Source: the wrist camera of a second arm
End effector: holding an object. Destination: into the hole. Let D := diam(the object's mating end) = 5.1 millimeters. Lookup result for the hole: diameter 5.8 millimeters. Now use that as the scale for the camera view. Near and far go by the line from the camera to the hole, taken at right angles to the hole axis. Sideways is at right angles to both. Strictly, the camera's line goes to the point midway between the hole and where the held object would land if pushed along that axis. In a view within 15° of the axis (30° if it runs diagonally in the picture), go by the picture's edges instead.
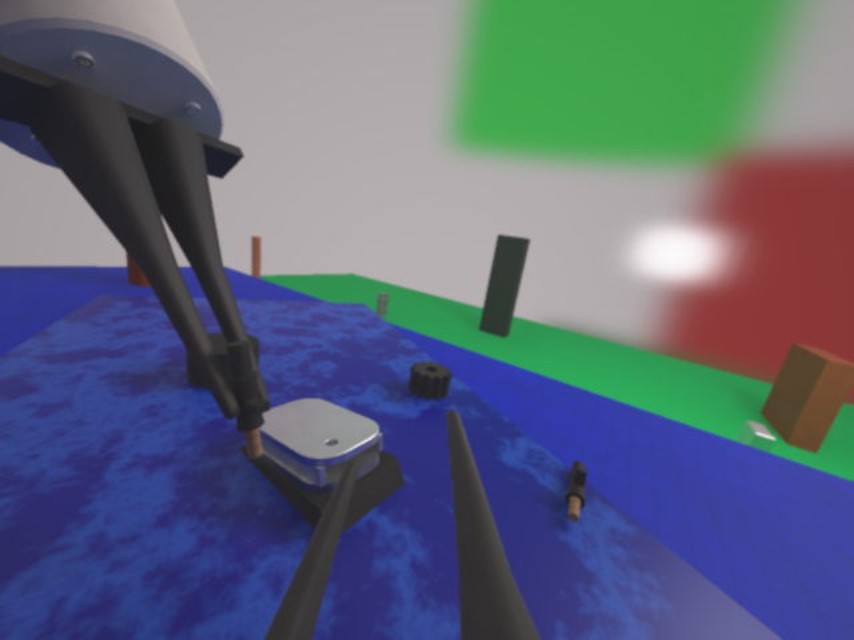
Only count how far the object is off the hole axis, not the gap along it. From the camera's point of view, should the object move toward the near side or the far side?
Toward the far side.
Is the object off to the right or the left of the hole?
It's off to the left.
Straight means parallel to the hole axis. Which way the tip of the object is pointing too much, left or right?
It points too much to the right.
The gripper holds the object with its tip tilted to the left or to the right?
The tip is tilted to the right.
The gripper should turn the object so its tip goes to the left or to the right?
So the tip goes to the left.
